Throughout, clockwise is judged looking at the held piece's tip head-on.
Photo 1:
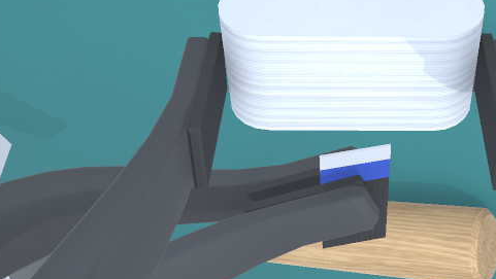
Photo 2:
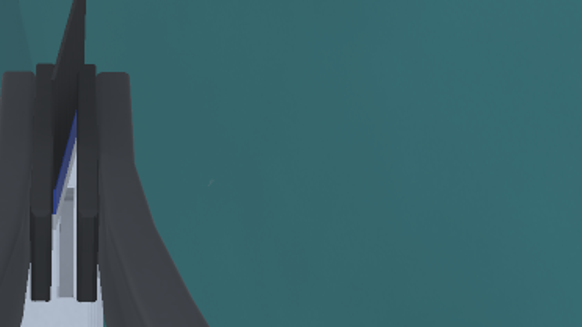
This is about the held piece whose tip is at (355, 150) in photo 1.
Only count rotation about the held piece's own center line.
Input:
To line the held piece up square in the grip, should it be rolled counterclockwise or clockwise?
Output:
clockwise

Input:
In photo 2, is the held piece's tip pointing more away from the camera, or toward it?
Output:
away
